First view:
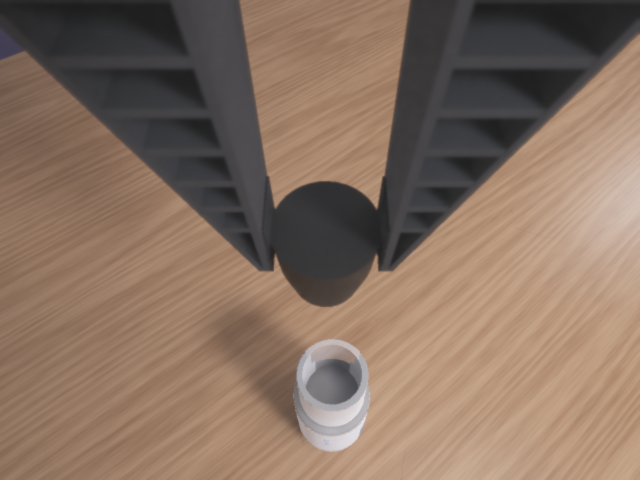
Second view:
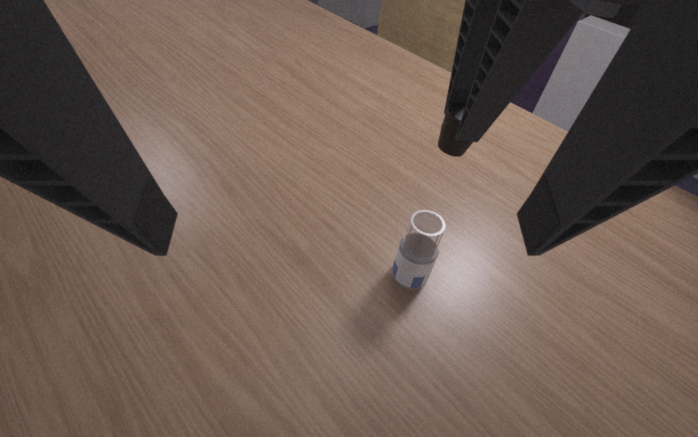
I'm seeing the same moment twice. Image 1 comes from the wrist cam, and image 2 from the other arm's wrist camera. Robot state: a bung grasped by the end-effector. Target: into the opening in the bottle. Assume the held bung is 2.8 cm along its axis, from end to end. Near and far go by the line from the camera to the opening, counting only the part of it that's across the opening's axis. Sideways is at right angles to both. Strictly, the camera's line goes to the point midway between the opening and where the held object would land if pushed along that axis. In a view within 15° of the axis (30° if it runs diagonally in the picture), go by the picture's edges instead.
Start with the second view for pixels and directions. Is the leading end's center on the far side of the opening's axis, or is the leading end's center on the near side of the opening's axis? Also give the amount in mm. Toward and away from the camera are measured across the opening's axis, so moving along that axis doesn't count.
near side, 3.7 mm

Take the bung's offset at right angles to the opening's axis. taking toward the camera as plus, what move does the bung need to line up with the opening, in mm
-3.7 mm

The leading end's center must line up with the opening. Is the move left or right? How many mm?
right, 2.2 mm

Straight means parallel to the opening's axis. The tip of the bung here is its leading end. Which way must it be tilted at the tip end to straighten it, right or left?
right

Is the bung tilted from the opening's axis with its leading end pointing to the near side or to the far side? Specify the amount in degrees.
near side, 3 degrees

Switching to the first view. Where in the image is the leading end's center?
(325, 274)

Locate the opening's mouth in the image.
(332, 373)

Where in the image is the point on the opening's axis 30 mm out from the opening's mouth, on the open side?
(332, 348)

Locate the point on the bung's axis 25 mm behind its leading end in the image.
(325, 233)

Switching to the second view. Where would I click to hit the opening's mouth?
(428, 222)

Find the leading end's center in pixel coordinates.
(451, 147)

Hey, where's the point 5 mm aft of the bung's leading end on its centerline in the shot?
(453, 142)

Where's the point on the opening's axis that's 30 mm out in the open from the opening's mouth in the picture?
(436, 197)

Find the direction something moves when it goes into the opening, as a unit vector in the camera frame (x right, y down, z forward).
[-0.09, 0.68, 0.73]

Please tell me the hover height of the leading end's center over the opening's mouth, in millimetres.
81.2 mm

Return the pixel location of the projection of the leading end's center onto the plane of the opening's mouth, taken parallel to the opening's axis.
(424, 224)

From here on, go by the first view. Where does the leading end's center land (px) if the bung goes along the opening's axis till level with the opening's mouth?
(326, 365)
